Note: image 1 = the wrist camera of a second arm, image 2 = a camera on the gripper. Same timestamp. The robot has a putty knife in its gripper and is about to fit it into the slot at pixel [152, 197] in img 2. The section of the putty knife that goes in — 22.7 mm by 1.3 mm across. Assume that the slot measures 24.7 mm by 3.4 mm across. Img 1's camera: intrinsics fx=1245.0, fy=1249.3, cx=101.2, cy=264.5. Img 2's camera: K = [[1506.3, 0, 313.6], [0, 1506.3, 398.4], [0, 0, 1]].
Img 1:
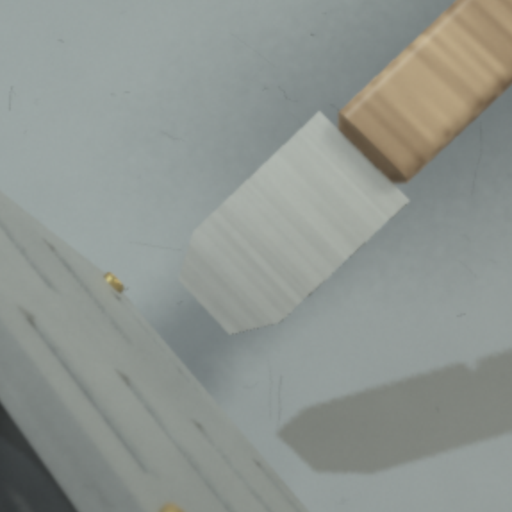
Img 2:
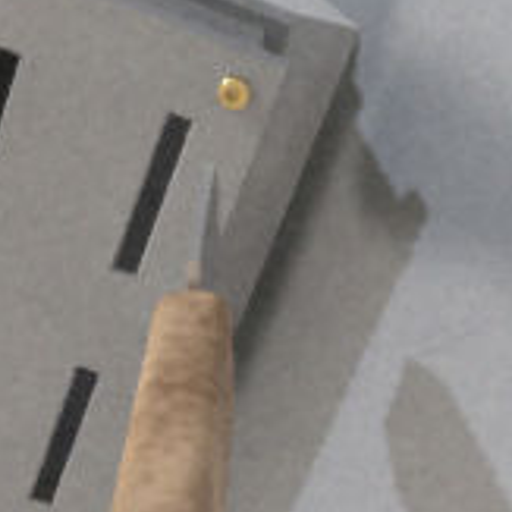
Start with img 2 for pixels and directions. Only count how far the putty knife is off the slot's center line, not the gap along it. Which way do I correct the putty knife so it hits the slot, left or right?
left
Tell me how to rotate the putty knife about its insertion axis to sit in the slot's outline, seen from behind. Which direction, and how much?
Clockwise, 22 degrees
